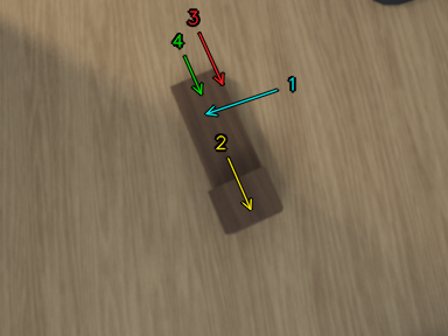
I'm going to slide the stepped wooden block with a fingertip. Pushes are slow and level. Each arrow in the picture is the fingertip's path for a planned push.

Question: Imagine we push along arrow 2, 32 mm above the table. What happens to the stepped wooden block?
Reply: It slides along with almost no turn.
